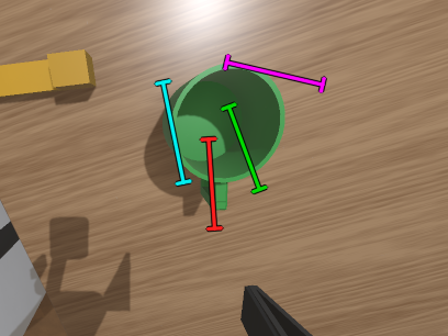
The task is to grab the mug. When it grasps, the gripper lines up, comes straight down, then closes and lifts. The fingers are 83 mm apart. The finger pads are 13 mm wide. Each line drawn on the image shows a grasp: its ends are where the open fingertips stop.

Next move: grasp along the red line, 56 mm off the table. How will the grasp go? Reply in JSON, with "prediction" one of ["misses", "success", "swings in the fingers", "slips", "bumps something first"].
{"prediction": "success"}
